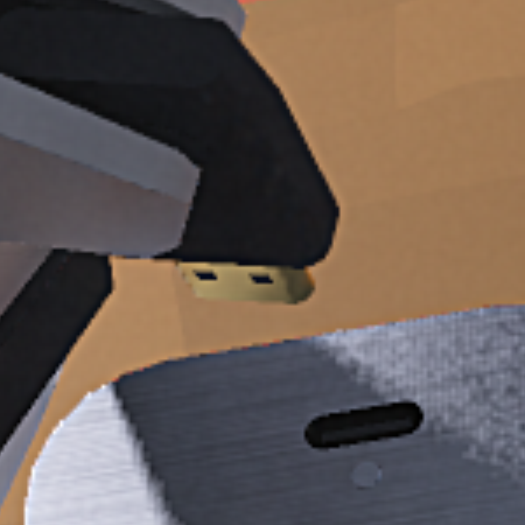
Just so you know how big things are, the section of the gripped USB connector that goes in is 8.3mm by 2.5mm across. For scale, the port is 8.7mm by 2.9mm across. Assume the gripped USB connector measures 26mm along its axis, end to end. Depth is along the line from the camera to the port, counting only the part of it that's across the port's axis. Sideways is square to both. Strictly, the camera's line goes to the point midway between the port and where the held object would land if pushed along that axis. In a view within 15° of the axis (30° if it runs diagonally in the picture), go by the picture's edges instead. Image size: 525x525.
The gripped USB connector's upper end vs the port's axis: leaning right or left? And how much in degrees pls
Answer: 0 degrees
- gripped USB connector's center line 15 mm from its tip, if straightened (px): (175, 157)
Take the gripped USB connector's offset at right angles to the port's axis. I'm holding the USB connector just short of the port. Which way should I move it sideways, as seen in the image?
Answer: Right.
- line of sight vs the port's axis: 32 degrees
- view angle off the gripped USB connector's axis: 36 degrees
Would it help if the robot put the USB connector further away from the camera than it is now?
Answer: No
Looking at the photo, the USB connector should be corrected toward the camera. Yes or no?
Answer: Yes
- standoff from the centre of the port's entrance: 19 mm
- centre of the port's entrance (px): (364, 425)
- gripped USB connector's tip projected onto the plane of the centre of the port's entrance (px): (334, 419)
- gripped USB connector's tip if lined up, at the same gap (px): (286, 292)
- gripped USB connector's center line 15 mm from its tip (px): (175, 157)
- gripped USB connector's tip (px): (254, 286)
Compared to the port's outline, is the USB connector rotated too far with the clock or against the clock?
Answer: with
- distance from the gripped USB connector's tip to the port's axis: 2 mm
